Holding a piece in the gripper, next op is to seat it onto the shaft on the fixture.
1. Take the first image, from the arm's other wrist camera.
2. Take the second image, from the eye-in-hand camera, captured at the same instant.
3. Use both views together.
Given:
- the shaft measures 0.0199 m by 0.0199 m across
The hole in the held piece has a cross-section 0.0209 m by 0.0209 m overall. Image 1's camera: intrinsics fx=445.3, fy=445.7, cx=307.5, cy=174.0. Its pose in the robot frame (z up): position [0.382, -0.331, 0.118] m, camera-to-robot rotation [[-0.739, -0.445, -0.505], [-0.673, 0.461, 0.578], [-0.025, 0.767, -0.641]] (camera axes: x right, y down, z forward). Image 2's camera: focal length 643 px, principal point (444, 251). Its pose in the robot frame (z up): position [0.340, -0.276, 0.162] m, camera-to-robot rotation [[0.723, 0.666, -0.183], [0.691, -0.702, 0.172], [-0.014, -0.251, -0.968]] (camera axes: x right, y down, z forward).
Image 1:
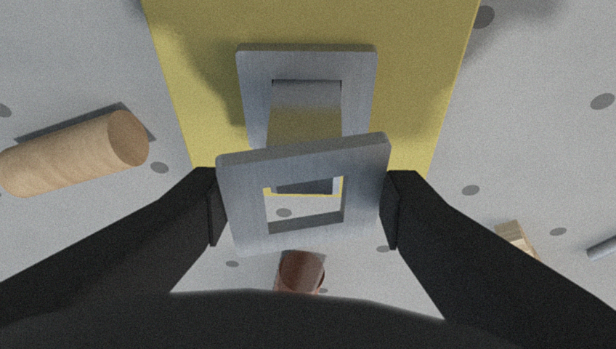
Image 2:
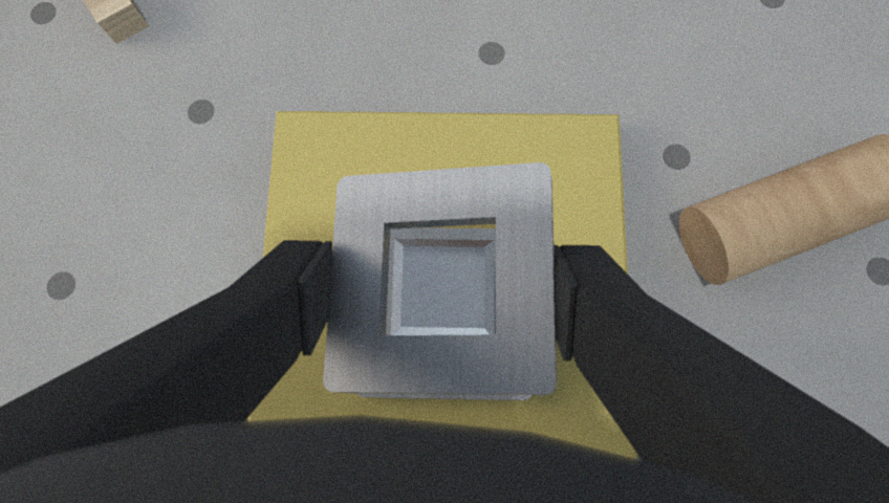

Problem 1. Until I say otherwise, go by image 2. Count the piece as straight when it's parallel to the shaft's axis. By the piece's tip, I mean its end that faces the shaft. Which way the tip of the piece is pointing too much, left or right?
It points too much to the right.

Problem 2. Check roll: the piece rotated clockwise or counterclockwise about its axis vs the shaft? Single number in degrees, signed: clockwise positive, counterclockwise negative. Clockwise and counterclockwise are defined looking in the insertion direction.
0

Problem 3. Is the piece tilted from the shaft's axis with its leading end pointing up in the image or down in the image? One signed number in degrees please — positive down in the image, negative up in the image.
1
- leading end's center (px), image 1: (303, 194)
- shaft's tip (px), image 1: (304, 176)
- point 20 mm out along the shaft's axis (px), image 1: (301, 239)
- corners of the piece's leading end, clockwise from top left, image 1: (213, 154), (387, 129), (369, 223), (236, 246)
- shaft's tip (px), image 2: (443, 286)
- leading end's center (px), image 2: (442, 281)
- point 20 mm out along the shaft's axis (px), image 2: (441, 261)
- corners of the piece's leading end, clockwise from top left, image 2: (345, 184), (552, 170), (557, 395), (331, 393)
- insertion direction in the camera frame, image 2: [0.01, 0.25, 0.97]
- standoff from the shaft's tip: 6.3 mm
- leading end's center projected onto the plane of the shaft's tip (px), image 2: (443, 287)
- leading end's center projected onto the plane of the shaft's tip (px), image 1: (304, 176)

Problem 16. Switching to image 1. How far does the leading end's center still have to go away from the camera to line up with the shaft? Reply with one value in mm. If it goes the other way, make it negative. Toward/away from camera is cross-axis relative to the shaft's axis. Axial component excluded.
0.3
